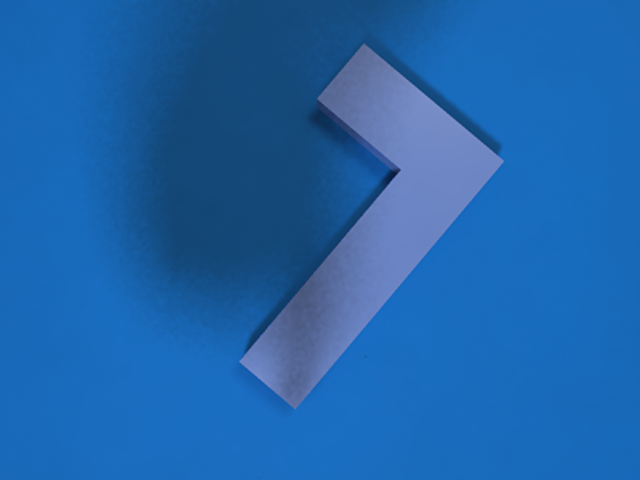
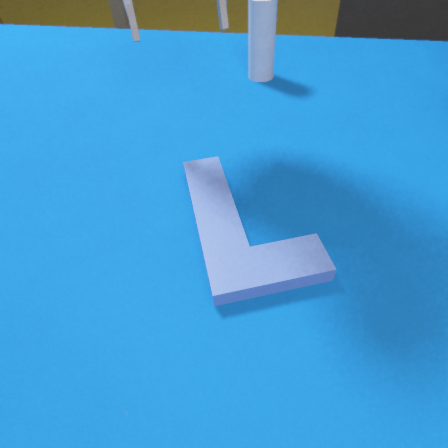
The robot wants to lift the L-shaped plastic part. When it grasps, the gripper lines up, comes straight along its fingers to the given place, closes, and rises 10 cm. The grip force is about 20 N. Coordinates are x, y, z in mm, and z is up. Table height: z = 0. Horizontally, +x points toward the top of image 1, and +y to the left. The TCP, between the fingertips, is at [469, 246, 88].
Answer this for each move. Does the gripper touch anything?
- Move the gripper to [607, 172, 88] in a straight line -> No
